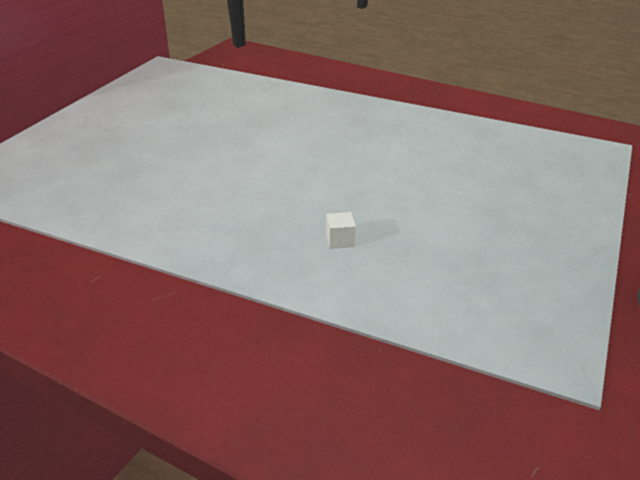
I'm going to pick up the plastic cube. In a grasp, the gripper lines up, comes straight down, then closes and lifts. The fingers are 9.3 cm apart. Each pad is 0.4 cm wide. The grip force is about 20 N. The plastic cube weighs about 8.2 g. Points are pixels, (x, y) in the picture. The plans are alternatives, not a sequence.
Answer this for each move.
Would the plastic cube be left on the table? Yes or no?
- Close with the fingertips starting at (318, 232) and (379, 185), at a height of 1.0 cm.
Yes
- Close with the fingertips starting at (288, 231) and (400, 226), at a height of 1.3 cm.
No
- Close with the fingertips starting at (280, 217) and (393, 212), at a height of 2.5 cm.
Yes
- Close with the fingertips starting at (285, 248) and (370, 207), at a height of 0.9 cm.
Yes
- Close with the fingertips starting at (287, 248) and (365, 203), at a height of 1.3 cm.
Yes
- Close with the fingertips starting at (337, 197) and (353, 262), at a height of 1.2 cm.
No
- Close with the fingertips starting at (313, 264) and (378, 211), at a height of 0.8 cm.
Yes
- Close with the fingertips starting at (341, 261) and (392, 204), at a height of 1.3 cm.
Yes
